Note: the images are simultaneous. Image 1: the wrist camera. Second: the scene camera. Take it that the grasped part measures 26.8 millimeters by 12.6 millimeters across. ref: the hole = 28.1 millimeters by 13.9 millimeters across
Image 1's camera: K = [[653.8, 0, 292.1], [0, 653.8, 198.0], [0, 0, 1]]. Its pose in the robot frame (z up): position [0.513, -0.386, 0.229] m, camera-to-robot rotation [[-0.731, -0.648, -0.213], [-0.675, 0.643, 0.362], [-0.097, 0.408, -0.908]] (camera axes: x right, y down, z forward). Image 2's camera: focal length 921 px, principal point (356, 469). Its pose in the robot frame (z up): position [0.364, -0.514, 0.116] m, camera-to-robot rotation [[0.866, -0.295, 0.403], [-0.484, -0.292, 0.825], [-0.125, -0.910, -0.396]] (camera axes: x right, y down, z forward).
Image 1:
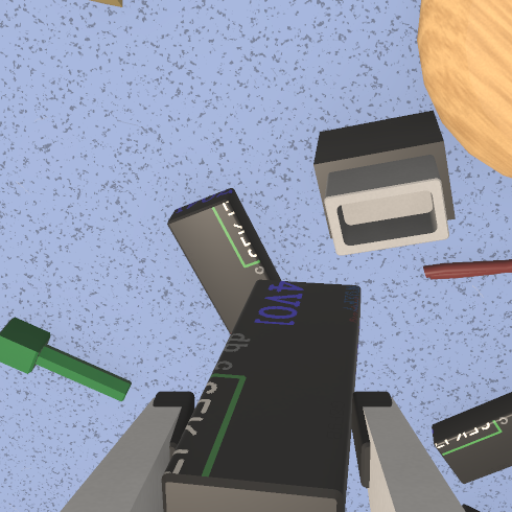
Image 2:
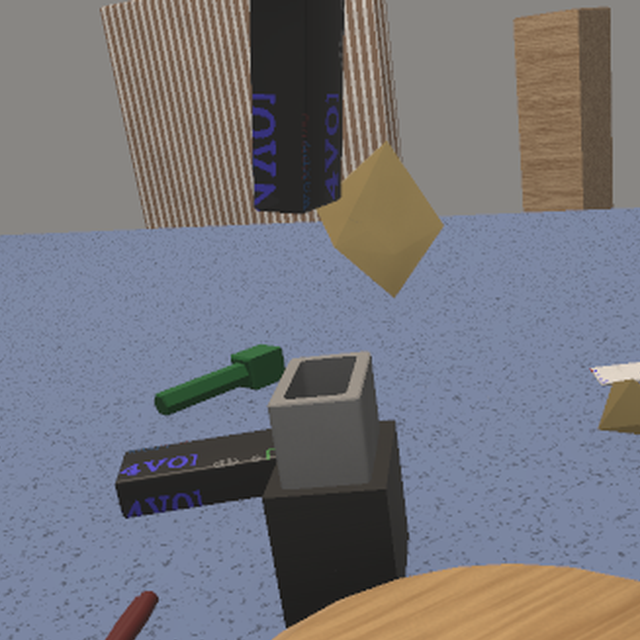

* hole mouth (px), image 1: (387, 218)
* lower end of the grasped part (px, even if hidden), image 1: (307, 304)
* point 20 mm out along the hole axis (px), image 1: (389, 251)
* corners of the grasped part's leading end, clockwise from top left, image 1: (259, 281), (357, 287), (356, 326), (259, 320)
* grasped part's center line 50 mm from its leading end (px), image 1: (276, 421)
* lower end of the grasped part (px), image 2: (299, 205)
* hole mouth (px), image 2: (322, 376)
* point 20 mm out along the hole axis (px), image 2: (309, 289)
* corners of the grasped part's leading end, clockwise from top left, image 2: (256, 211), (296, 197), (338, 200), (302, 214)
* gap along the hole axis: 0.0352 m
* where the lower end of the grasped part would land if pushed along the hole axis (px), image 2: (320, 349)
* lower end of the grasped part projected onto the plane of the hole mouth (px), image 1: (316, 239)
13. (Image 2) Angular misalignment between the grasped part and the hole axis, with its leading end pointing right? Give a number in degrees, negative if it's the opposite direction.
-8
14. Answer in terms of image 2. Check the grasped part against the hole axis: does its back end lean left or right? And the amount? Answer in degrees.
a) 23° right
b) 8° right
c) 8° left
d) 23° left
b
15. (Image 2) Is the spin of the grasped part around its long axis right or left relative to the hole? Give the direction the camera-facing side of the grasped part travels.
left
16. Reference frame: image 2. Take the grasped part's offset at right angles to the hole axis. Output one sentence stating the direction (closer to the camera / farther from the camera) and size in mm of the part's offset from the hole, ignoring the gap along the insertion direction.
The part is 22.2 mm farther from the camera.
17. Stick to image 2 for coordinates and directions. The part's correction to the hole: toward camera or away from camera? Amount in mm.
Toward camera, 22.2 mm.
